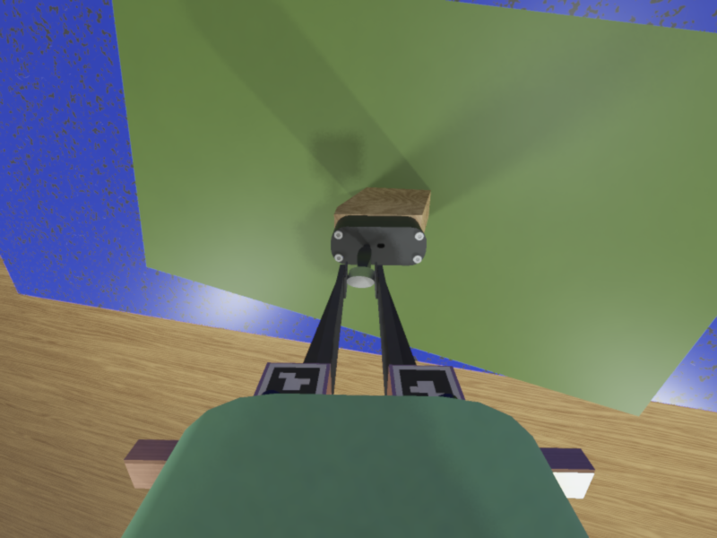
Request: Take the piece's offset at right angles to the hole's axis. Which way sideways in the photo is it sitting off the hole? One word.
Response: left
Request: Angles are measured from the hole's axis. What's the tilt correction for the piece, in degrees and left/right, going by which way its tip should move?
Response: 3° left
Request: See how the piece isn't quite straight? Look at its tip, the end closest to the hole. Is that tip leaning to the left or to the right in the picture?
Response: Right
